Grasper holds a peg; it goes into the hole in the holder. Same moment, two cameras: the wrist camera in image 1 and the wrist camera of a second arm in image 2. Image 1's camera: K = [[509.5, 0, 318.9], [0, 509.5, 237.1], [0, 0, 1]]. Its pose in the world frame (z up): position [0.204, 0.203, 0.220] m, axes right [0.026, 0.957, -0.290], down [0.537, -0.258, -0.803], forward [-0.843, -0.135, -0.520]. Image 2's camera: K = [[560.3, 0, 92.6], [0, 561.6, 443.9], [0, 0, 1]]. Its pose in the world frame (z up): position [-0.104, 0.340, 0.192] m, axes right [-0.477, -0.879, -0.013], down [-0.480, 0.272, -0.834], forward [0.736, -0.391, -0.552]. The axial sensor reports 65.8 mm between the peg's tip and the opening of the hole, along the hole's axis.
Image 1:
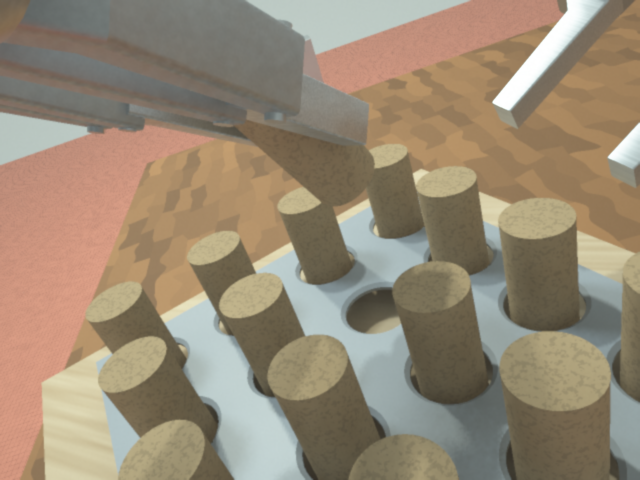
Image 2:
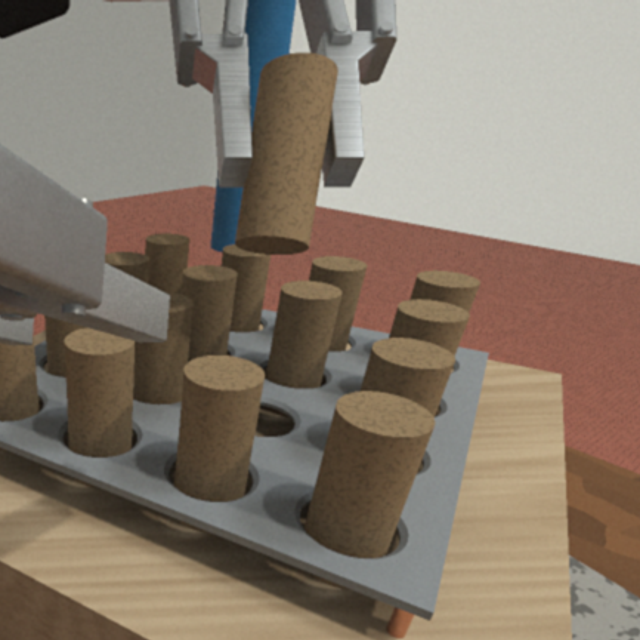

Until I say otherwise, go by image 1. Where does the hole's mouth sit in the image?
(377, 306)

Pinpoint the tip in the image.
(344, 176)

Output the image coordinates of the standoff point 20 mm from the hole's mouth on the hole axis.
(365, 270)

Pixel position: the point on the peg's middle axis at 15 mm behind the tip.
(320, 152)

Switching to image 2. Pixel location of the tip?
(271, 246)

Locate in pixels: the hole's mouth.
(258, 415)

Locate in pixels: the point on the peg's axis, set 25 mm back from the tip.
(283, 169)

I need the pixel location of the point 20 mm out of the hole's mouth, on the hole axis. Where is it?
(266, 370)

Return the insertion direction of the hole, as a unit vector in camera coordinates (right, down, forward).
[0.01, 0.83, 0.55]

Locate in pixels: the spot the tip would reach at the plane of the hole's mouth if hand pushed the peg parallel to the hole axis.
(244, 412)

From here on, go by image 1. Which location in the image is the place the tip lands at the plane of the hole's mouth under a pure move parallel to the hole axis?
(385, 311)

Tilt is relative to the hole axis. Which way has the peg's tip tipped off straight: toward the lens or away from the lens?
Away from the lens, by 19°.

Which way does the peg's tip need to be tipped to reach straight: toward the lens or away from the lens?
Toward the lens, by 19°.

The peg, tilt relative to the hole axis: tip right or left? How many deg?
21° right

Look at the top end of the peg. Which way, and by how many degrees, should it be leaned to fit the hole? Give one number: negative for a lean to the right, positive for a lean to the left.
-21°

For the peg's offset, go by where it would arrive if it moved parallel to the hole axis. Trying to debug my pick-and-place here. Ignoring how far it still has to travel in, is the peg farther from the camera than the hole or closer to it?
Closer

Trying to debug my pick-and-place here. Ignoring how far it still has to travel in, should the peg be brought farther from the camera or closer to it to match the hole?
Farther

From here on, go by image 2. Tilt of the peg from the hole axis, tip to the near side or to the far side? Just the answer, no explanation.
near side

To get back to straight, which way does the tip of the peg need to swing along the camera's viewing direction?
Away from the camera
